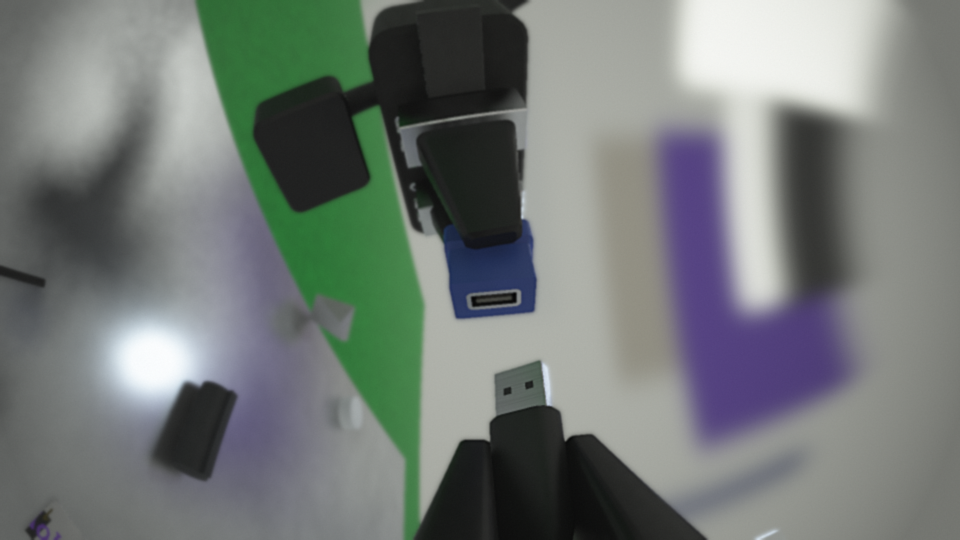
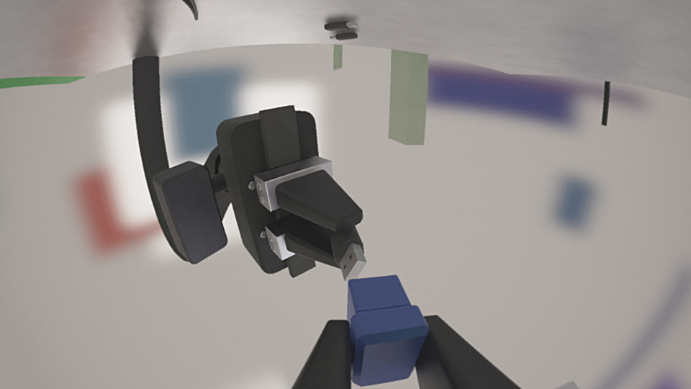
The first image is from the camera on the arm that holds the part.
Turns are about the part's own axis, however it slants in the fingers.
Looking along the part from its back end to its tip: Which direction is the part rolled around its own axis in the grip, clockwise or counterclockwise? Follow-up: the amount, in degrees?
counterclockwise, 30 deg
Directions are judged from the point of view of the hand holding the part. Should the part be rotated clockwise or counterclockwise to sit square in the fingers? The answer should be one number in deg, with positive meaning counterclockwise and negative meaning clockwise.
-30
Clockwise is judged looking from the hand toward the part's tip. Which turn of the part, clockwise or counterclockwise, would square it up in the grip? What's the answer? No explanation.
clockwise
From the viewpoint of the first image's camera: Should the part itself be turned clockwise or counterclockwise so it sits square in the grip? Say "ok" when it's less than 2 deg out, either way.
clockwise
